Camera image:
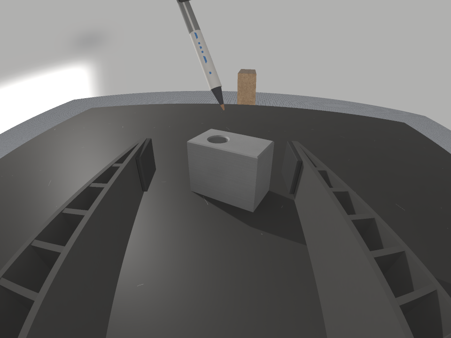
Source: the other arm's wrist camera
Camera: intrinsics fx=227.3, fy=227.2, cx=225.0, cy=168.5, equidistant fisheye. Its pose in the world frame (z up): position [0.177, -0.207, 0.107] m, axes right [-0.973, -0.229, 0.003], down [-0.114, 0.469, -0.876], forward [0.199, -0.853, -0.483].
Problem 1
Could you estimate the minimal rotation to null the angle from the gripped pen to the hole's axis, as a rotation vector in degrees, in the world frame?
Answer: [-13, -24, 0]
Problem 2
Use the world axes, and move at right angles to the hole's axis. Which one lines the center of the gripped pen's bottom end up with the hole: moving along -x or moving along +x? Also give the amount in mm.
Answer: 4.2 mm +x
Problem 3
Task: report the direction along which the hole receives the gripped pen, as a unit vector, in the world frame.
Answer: [0.00, 0.00, -1.00]
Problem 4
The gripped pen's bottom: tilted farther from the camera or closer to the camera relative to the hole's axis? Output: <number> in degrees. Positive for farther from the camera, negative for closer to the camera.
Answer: -19.0
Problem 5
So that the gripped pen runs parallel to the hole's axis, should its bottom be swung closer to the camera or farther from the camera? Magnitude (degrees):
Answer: 19.0° farther
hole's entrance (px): (218, 139)
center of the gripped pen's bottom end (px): (224, 110)
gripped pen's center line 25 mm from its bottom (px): (212, 78)
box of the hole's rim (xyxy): [208, 135, 228, 142]
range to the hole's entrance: 17.1 cm
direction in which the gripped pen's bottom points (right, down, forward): [0.33, 0.93, 0.17]
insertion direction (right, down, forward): [0.00, 0.88, 0.48]
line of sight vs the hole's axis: 68.6°
